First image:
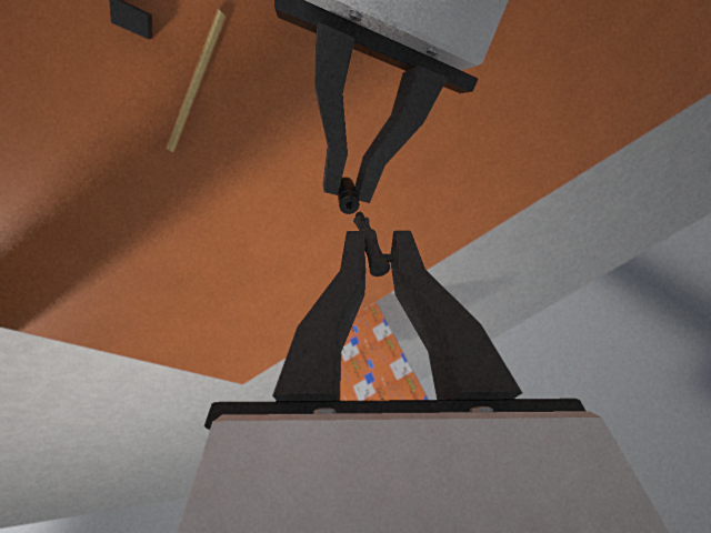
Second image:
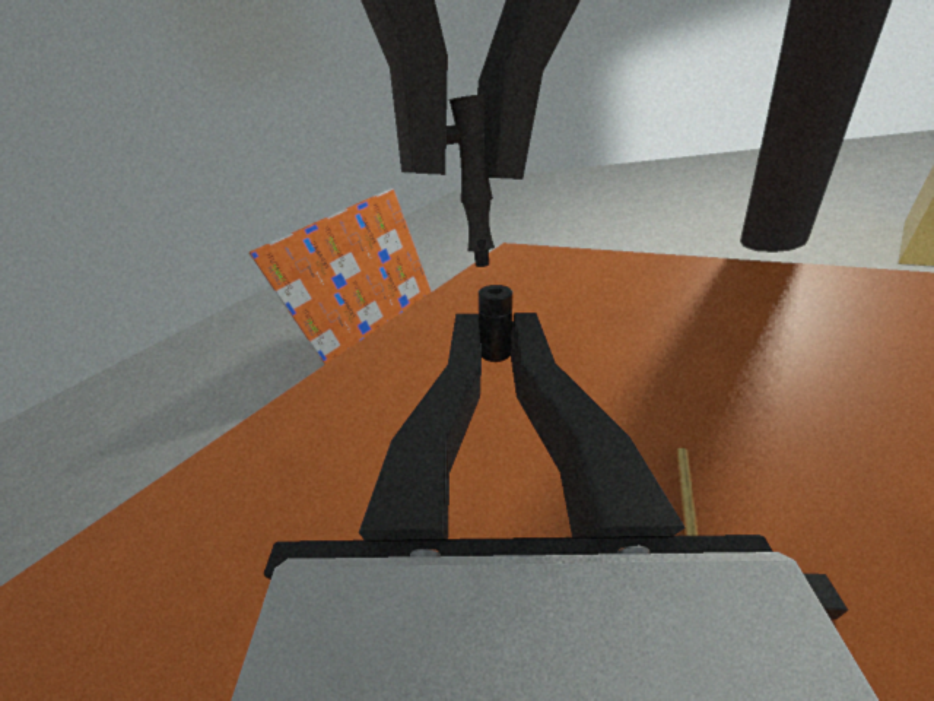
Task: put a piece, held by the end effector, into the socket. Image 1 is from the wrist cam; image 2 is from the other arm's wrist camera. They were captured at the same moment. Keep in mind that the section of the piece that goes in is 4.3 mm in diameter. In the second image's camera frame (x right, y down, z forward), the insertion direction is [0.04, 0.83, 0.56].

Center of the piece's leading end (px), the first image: (359, 215)
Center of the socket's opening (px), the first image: (349, 205)
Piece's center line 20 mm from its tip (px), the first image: (368, 238)
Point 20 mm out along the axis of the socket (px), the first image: (354, 227)
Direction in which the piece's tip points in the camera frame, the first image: [-0.20, -0.69, 0.70]
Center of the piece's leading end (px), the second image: (482, 264)
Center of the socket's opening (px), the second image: (495, 291)
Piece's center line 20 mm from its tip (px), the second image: (475, 191)
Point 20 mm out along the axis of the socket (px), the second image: (495, 224)
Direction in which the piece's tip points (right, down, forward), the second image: [0.11, 0.82, 0.56]
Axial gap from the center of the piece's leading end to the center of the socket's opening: 8.8 mm
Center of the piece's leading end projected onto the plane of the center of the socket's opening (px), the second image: (482, 292)
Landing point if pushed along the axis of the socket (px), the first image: (356, 206)

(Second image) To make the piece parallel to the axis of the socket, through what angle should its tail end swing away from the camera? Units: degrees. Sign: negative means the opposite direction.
+1

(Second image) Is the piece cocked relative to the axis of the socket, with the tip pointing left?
No

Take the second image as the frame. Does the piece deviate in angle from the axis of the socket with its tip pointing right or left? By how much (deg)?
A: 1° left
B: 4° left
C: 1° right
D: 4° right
D

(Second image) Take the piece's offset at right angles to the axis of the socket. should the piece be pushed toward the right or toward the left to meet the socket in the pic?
toward the right

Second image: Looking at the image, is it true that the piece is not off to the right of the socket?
Yes

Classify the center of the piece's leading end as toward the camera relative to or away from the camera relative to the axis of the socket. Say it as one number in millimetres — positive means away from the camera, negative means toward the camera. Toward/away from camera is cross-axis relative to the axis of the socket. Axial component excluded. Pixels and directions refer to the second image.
-0.9

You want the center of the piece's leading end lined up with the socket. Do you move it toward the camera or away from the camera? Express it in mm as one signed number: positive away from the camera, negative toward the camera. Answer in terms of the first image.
-1.4

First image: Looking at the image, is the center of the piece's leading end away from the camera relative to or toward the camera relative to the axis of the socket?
Away
